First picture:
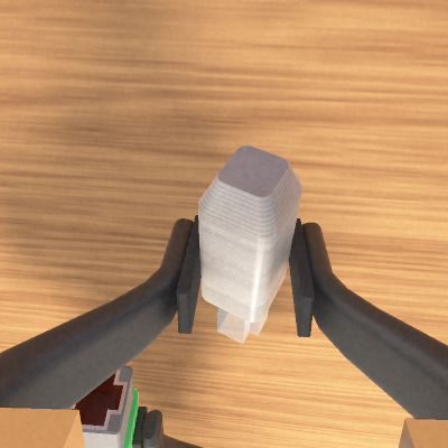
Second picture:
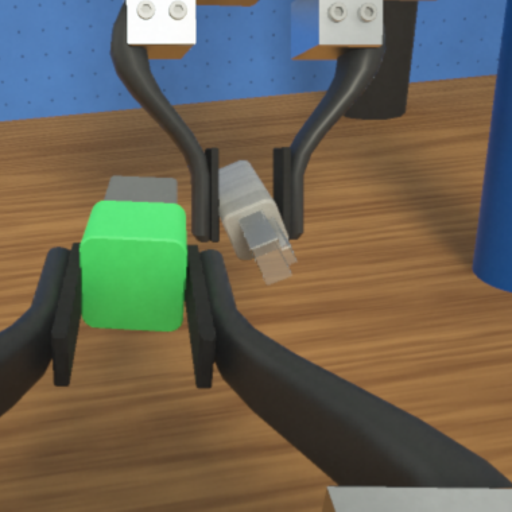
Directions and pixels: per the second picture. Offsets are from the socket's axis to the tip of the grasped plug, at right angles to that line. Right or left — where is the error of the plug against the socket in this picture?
Right
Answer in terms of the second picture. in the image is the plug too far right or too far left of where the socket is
too far right
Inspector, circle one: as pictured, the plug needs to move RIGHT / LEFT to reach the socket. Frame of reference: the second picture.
Left
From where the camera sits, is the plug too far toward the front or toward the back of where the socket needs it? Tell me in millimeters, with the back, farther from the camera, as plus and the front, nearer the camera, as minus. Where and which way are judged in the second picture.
+22.1 mm
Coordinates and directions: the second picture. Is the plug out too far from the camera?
Yes
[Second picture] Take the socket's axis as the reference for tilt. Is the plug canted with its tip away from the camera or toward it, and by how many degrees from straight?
Tip away from the camera, 3°
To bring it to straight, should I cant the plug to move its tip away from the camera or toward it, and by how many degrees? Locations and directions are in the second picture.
Tip toward the camera, 3°
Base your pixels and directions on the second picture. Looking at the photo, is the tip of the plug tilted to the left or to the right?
To the right.
